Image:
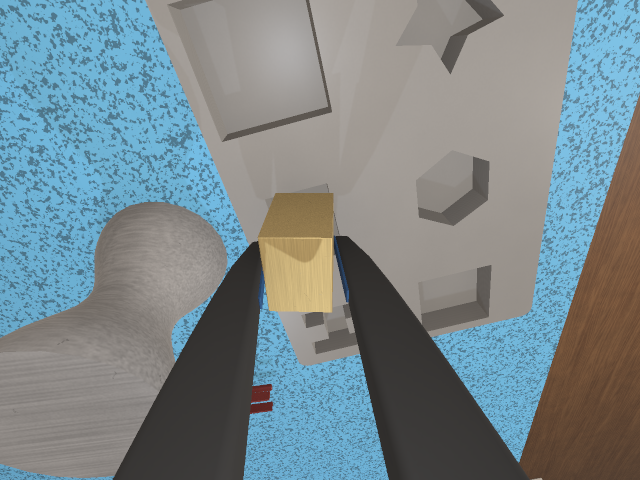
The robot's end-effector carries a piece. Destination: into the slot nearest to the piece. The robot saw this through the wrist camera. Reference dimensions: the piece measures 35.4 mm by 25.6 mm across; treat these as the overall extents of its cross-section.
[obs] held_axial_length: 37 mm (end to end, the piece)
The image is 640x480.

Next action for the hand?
Swing the piece's tail end 8° right, pivoting on its leading end. Roll it 12° counterclockwise, as seen from its tail end. Move the piece 2.5 mm to the far side. Then slide it straight in.
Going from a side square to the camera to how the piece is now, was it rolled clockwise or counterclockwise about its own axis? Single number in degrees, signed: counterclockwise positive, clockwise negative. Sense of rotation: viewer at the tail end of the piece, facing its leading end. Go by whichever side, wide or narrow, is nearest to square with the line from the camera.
11
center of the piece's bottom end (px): (306, 227)
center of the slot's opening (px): (306, 227)
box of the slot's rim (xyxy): [264, 183, 343, 266]
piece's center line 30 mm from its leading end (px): (299, 266)
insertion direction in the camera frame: [-0.09, -0.51, 0.86]
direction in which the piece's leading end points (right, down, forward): [0.05, -0.54, 0.84]
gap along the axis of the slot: 4.3 mm
